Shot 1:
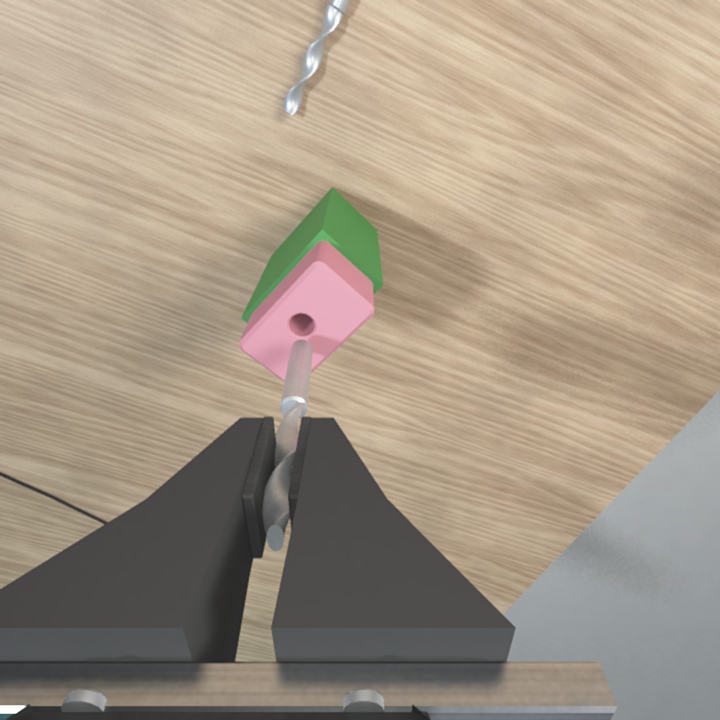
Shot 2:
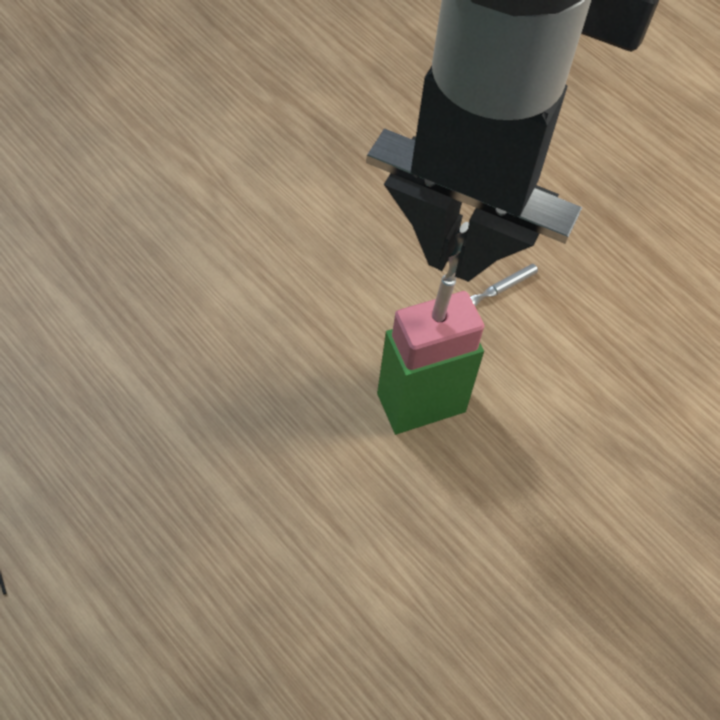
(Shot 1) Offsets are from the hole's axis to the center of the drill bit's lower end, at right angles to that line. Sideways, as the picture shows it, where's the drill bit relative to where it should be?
Too far right
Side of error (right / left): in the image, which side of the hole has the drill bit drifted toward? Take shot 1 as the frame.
Right
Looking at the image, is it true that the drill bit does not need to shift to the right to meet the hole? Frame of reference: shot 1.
Yes
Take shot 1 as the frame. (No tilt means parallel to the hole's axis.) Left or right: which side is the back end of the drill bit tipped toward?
Right
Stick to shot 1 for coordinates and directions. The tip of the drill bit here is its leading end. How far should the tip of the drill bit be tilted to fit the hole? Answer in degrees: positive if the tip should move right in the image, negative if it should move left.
+2°
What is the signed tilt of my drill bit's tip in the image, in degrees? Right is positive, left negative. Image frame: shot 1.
-2°
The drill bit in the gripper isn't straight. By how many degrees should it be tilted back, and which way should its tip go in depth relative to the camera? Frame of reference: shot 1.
2°, tip toward the camera
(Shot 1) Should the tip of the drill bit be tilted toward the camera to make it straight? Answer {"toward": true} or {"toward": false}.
{"toward": true}
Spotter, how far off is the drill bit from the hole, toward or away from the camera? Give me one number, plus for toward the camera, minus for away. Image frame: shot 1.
-5 mm
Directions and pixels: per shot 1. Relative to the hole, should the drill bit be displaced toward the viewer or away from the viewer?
Toward the viewer
